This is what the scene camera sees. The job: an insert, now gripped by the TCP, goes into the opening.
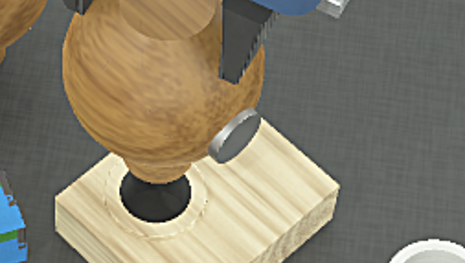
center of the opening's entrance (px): (155, 191)
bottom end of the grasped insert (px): (158, 153)
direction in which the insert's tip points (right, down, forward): [-0.05, 0.51, 0.86]
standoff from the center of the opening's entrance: 23.3 mm
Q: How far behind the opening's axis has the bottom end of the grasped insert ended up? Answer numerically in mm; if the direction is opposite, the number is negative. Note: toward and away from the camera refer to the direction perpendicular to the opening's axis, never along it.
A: 0.0
